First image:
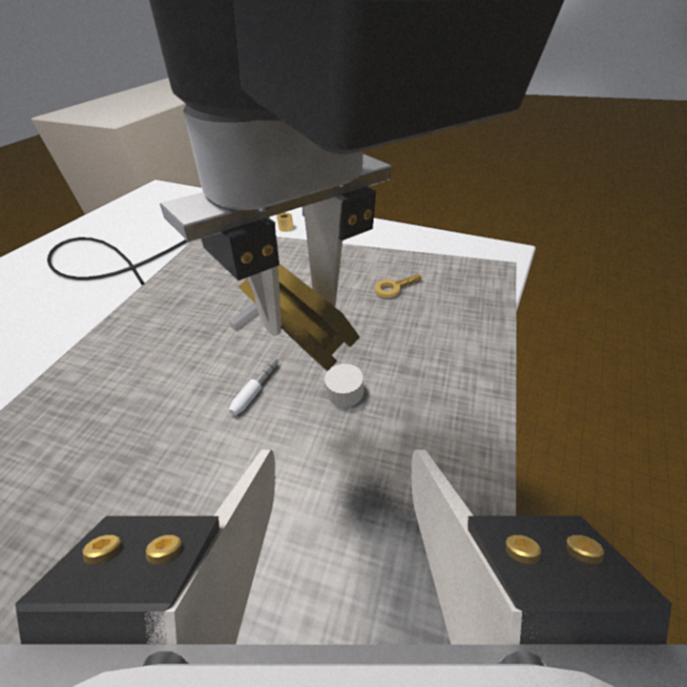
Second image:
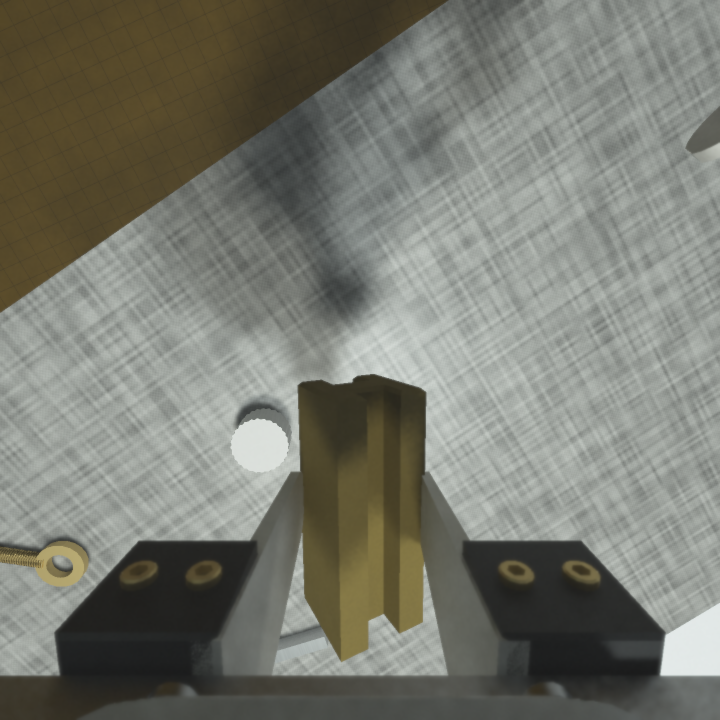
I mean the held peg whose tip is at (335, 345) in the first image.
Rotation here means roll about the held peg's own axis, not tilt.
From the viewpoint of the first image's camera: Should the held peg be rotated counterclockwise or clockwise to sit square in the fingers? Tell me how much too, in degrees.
28.9° clockwise

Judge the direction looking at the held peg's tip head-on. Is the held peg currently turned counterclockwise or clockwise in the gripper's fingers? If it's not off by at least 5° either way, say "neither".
Counterclockwise

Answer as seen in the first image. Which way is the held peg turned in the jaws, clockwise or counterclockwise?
Counterclockwise

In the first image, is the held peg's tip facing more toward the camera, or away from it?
Toward

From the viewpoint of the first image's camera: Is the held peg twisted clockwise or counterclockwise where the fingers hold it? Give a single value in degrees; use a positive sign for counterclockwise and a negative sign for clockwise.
+28.9
